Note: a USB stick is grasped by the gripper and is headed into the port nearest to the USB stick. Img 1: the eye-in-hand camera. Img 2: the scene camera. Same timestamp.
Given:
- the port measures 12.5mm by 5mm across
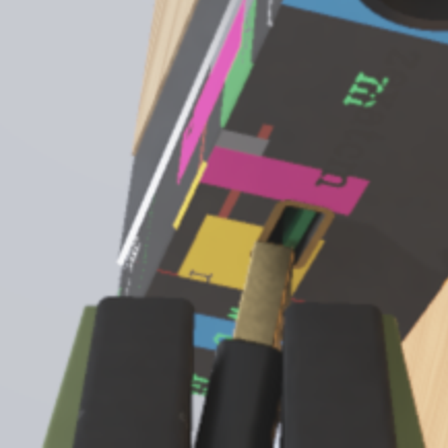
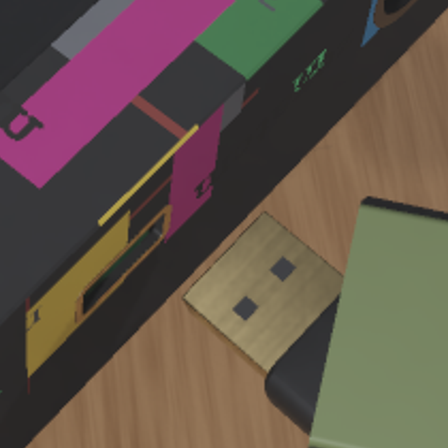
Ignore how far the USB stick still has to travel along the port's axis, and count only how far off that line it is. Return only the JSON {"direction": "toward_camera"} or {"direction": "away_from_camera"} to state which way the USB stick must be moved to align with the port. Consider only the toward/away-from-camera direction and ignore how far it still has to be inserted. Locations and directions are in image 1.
{"direction": "away_from_camera"}
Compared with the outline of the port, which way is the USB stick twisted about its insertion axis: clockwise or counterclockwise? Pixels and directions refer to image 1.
It's twisted counterclockwise.
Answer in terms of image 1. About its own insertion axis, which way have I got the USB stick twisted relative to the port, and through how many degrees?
Counterclockwise, through 15 degrees.
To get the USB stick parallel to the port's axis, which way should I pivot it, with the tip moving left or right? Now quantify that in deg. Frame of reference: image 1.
Left, 7°
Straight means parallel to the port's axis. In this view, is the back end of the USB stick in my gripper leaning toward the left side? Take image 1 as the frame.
Yes
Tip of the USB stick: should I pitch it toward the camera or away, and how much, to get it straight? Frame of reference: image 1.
Away, 4°
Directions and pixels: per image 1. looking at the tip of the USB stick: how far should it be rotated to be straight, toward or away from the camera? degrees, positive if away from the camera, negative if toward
+4°
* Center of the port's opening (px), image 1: (291, 235)
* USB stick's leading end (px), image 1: (273, 268)
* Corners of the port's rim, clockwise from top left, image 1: (286, 203), (326, 212), (296, 265), (256, 256)
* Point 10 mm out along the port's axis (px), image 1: (286, 310)
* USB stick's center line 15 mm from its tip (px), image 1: (246, 394)
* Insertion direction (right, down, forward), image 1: [0.08, -0.69, 0.72]
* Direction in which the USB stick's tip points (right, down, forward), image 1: [0.21, -0.73, 0.65]
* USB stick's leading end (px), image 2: (226, 261)
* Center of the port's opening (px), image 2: (123, 263)
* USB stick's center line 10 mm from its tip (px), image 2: (300, 324)
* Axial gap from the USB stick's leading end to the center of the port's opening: 8.4 mm
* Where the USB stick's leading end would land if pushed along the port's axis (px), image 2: (161, 211)
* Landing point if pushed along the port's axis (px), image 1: (278, 205)
